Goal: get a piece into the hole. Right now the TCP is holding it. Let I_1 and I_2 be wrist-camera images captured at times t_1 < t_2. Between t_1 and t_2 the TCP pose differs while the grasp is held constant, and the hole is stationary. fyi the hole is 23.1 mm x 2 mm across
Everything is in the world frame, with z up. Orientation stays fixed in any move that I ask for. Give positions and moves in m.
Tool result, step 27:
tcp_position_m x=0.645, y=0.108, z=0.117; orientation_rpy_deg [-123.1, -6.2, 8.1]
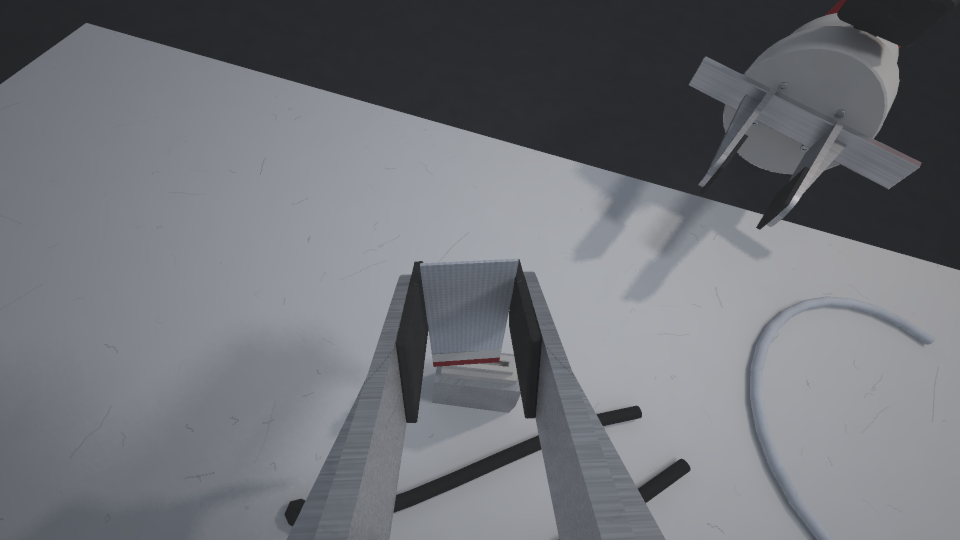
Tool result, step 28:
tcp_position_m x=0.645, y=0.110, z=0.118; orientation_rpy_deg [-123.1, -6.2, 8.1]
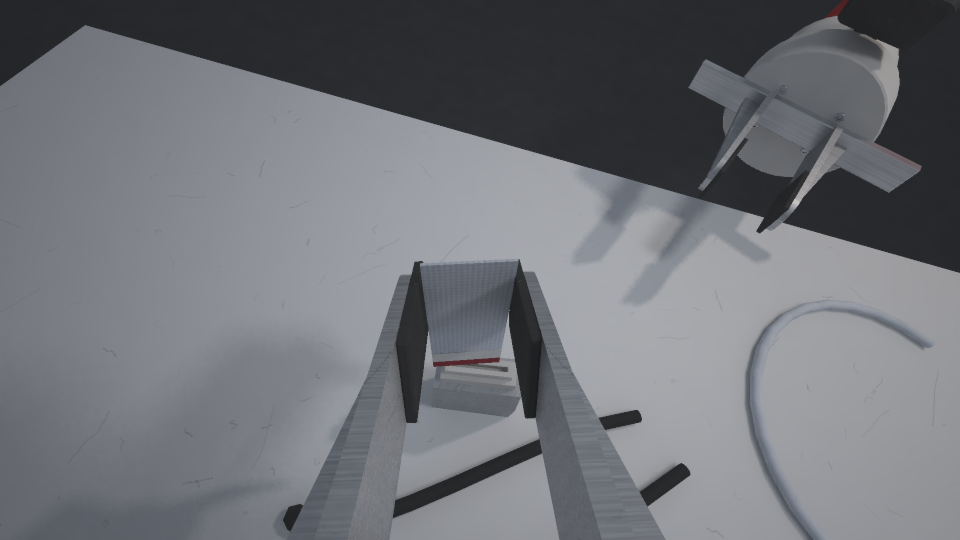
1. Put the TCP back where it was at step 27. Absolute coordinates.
x=0.645, y=0.108, z=0.117
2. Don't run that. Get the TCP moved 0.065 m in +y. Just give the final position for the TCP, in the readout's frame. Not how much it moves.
x=0.645, y=0.175, z=0.118
